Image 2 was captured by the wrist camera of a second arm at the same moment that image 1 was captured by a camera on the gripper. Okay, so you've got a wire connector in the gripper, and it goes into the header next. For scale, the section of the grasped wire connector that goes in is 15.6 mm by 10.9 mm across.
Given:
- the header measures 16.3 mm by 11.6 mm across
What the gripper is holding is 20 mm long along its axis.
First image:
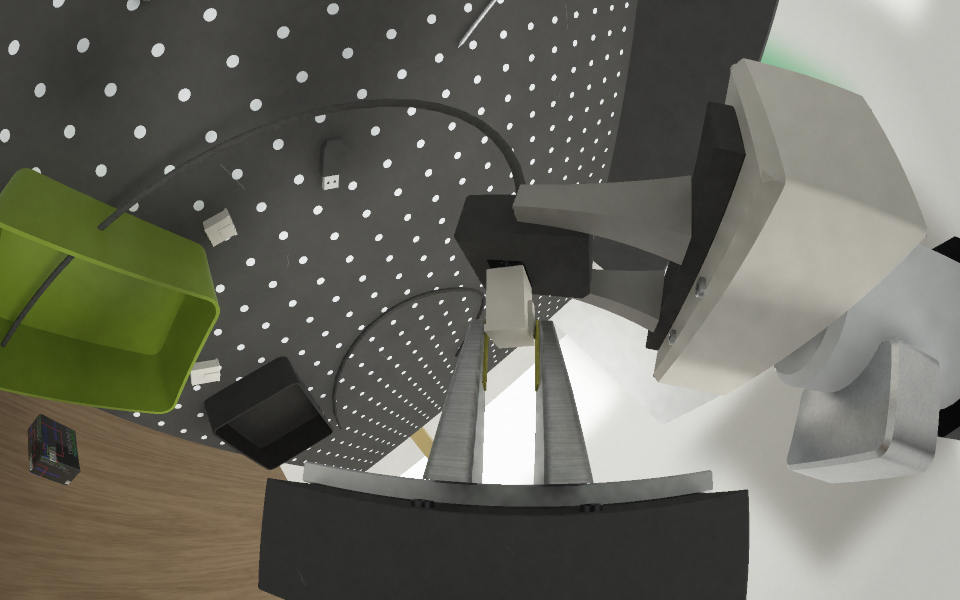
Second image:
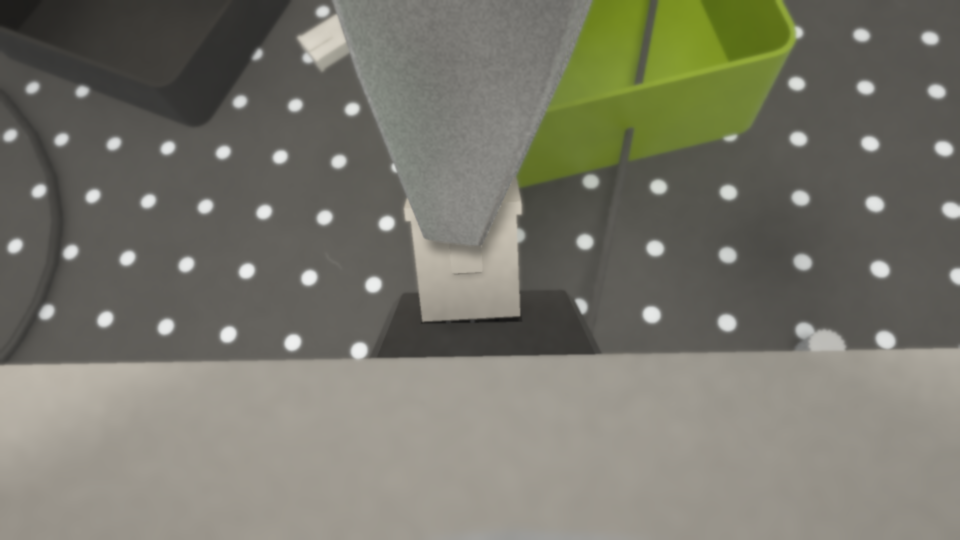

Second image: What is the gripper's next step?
Swing the wire connector's tail end 3° right and 12° away from the camera, pivoting on its leading end. Then slide it straight in.
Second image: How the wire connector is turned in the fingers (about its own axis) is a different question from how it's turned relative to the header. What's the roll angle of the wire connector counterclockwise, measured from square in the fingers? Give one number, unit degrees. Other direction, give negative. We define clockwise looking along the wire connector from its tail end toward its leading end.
12
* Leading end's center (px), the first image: (510, 278)
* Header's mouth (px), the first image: (510, 274)
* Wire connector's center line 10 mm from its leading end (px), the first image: (510, 308)
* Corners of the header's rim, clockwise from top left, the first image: (486, 259), (523, 261), (532, 287), (498, 285)
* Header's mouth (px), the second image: (472, 311)
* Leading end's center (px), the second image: (471, 303)
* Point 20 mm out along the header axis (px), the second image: (469, 192)
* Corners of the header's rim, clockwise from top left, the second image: (426, 301), (518, 300), (522, 321), (420, 323)
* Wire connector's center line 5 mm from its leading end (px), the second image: (469, 276)
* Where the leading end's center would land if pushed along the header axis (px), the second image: (471, 311)
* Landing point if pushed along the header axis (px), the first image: (511, 274)
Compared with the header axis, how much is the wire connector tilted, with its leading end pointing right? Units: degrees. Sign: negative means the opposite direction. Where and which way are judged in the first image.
-12
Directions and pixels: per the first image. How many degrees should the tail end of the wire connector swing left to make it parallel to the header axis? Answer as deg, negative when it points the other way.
12
